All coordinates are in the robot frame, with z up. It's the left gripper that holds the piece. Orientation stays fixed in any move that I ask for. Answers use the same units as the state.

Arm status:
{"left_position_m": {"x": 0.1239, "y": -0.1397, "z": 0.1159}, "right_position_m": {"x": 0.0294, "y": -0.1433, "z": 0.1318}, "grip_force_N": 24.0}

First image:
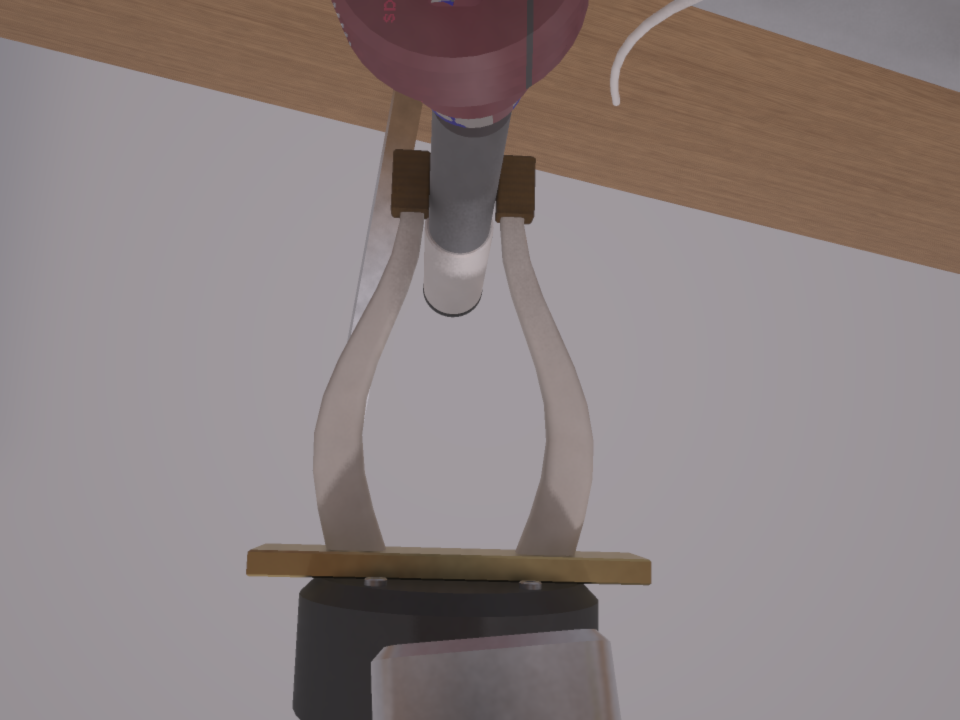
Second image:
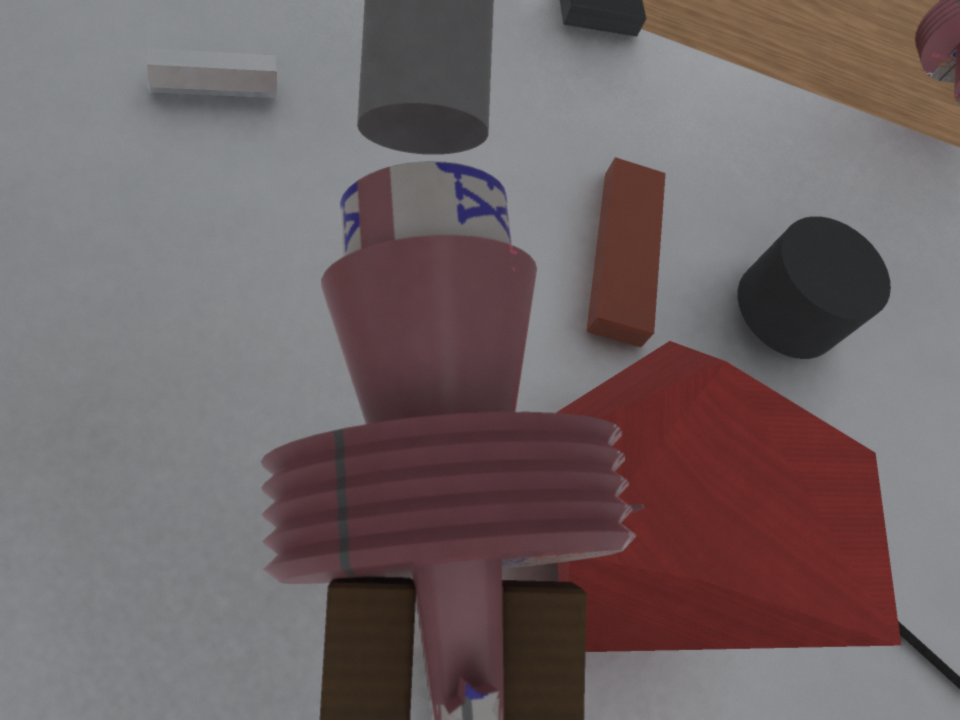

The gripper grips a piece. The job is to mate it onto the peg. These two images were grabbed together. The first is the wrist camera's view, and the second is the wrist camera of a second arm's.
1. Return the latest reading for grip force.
24.0 N
